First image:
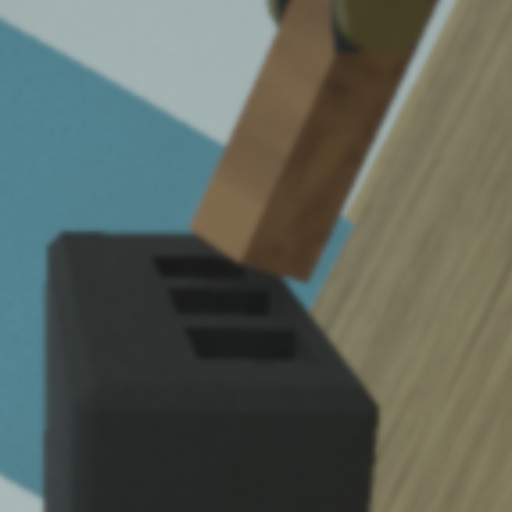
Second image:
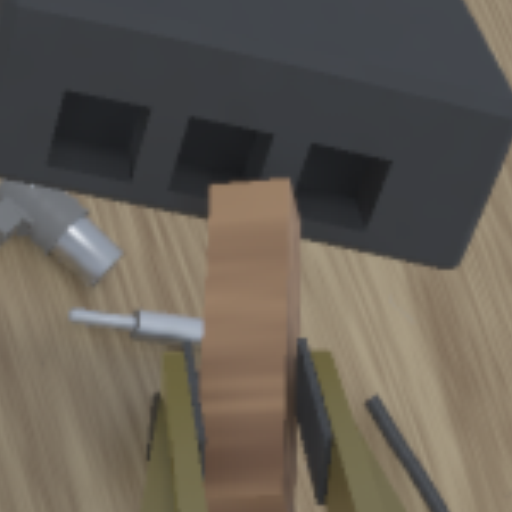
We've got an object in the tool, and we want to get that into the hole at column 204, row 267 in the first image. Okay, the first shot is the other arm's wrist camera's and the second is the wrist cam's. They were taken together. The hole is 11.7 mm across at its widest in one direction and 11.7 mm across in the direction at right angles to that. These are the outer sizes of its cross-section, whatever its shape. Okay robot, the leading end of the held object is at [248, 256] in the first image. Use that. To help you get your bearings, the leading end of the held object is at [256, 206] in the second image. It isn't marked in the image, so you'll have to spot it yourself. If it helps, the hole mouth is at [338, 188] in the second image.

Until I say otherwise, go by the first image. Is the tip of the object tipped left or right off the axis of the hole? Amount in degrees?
left, 21°

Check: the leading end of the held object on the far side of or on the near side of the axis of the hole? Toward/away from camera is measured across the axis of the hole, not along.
near side

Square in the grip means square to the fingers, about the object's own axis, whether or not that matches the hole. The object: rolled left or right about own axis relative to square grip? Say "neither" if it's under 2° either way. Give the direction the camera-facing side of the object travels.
right

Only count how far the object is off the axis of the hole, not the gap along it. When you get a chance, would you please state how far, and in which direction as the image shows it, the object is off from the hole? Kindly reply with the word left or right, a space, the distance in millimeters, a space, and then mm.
right 4.9 mm

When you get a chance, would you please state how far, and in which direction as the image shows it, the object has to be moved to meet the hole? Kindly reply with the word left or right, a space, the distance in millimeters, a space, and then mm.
left 4.9 mm

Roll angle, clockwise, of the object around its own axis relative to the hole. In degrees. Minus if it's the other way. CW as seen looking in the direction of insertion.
-27

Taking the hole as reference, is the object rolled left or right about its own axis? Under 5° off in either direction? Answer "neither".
right

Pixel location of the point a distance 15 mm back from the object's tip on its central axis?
[303, 135]

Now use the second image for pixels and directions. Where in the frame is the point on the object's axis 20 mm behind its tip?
[252, 331]

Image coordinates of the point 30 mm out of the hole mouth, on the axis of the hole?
[373, 315]

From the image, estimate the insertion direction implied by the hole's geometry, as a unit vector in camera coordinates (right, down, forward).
[0.01, -0.62, 0.78]

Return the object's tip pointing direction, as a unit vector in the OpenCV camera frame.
[0.10, -0.86, 0.50]

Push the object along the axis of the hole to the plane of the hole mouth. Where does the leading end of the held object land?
[253, 191]

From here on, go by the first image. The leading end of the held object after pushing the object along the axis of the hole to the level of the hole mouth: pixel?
[246, 289]
